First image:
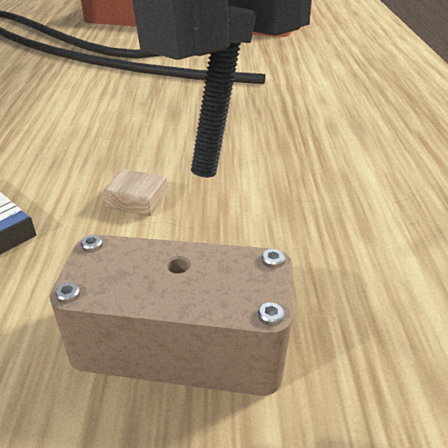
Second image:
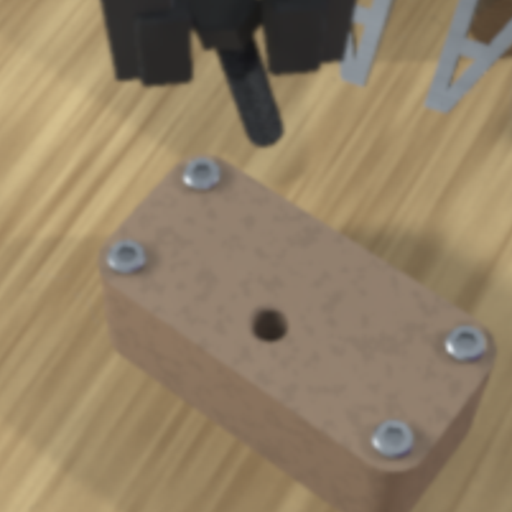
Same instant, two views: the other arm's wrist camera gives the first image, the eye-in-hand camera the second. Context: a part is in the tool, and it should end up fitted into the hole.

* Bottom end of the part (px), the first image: (203, 172)
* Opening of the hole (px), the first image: (177, 264)
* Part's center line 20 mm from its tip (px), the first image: (219, 81)
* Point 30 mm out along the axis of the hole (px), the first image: (172, 177)
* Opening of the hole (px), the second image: (270, 323)
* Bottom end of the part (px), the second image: (265, 132)
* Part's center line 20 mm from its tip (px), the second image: (239, 57)
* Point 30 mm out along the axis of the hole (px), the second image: (275, 234)
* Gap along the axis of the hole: 38.1 mm
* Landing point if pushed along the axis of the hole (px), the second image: (260, 255)
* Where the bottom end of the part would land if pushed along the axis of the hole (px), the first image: (205, 291)
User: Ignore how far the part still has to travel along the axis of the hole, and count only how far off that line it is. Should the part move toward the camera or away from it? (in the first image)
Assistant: away
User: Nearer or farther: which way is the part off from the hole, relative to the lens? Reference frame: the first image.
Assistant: Nearer
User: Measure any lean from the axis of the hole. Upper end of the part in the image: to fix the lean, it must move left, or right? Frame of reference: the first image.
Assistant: left
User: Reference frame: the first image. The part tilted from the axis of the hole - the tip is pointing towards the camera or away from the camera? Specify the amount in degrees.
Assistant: 6.8° towards
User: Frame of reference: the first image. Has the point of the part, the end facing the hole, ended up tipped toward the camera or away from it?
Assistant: Toward the camera
